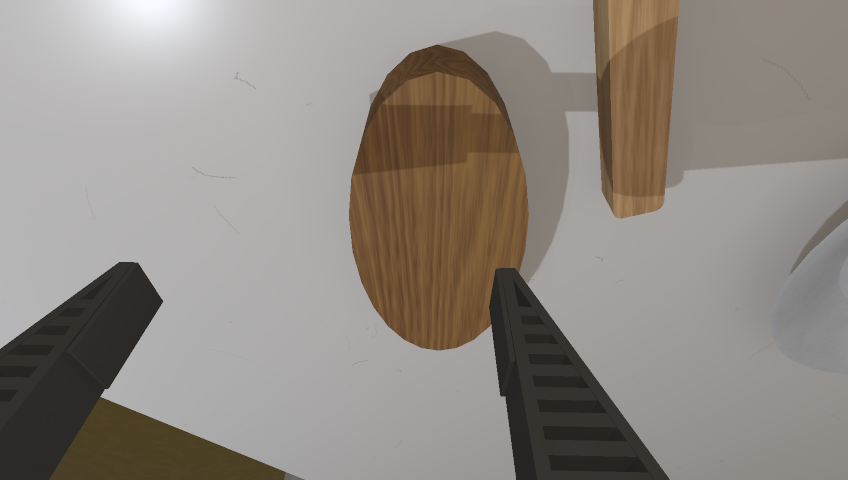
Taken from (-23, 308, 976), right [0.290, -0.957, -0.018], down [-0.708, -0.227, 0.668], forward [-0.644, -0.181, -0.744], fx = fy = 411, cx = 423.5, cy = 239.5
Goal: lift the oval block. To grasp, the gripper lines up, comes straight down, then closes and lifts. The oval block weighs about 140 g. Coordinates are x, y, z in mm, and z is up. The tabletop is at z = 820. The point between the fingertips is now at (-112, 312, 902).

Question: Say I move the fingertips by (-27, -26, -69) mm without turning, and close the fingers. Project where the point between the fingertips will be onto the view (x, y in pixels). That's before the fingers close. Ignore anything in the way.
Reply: (401, 219)

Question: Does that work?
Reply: No.

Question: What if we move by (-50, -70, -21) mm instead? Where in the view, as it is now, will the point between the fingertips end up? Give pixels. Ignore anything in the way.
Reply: (482, 359)

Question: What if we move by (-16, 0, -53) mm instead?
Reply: (343, 210)

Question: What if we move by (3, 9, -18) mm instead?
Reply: (302, 227)

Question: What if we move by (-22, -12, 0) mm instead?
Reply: (352, 337)
